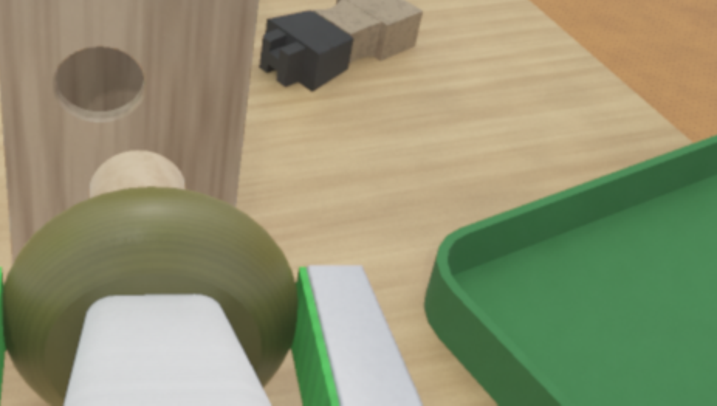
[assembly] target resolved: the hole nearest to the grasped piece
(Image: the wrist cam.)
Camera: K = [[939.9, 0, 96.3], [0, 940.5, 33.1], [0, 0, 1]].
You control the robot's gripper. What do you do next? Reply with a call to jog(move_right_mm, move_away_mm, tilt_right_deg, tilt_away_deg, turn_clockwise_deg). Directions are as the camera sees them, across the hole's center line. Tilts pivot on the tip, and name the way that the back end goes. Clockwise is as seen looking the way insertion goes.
jog(-5.3, 1.8, -1, 6, 0)

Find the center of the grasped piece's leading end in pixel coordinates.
(136, 188)

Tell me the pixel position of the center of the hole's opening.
(99, 85)

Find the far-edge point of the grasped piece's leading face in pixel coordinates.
(137, 223)

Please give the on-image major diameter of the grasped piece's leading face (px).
91

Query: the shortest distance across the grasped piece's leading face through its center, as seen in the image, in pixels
73

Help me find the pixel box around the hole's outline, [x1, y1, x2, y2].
[55, 48, 144, 119]

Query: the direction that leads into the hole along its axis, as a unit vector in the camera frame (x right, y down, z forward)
[0.00, -0.55, 0.83]

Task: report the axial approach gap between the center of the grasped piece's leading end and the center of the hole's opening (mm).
27.3

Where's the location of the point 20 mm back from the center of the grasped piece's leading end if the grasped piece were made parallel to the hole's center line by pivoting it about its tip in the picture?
(142, 298)

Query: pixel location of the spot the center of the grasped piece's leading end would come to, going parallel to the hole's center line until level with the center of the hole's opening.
(131, 75)
